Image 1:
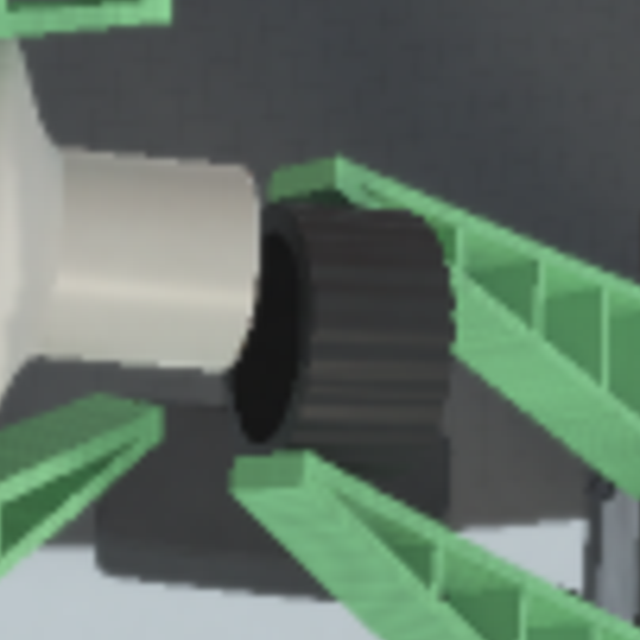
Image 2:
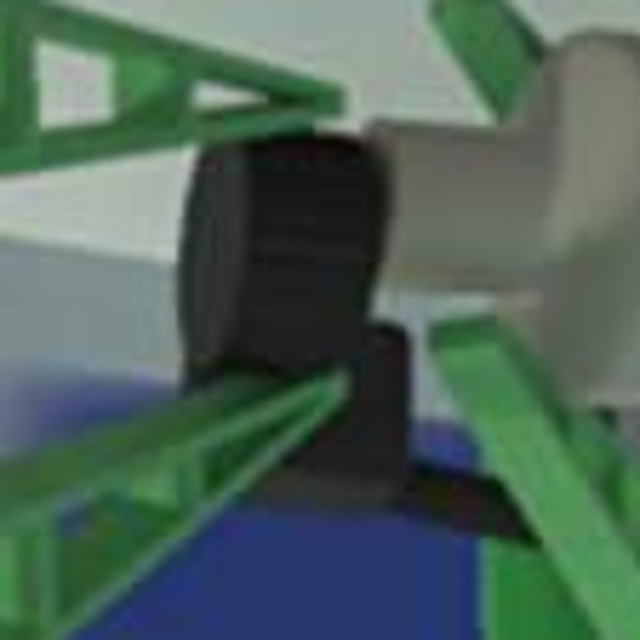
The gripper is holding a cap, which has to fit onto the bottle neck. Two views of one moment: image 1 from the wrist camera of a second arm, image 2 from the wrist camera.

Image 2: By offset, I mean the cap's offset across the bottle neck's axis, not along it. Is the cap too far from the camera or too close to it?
Too close to the camera, by 4 mm.
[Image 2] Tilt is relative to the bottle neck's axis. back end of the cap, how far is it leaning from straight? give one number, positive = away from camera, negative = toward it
-3.6°
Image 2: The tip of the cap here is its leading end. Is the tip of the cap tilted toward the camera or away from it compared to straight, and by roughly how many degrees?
Away from the camera, 3.6°
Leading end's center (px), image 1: (264, 338)
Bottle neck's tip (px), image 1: (234, 268)
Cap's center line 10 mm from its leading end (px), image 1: (369, 343)
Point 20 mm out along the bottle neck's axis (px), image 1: (449, 282)
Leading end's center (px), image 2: (334, 255)
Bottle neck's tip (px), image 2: (365, 204)
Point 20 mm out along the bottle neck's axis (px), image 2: (170, 189)
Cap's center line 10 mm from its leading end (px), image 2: (236, 246)
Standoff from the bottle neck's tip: 4 mm
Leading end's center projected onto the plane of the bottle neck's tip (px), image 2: (372, 258)
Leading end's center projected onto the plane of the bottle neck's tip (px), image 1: (222, 335)
